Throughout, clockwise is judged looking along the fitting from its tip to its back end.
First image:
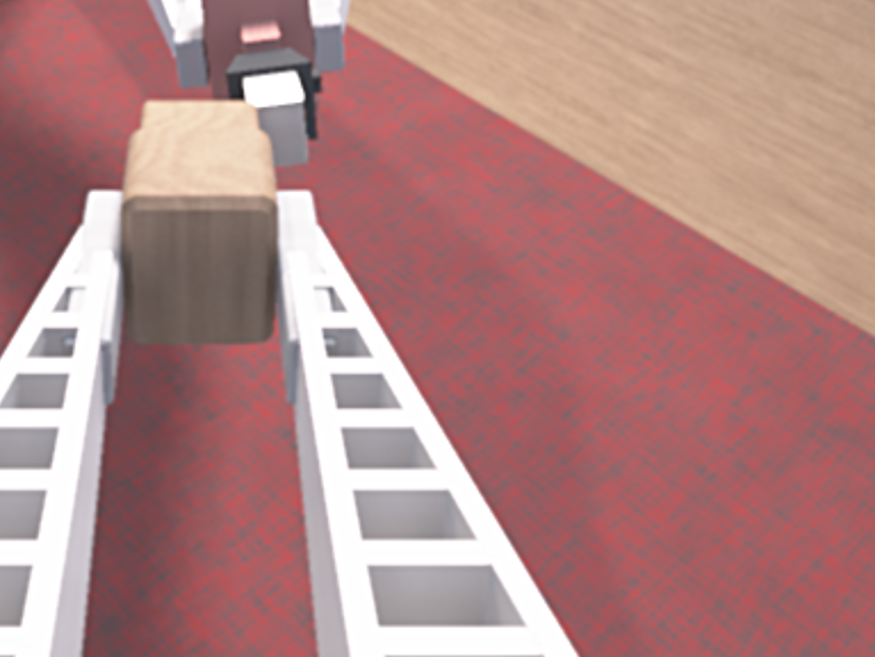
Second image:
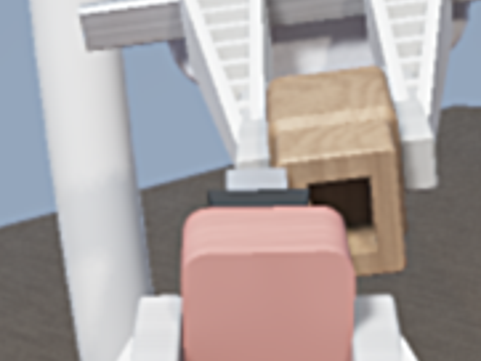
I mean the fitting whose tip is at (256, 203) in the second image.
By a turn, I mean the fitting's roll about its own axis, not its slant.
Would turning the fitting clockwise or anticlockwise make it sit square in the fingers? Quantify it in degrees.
0°
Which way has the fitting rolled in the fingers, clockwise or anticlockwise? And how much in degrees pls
0°
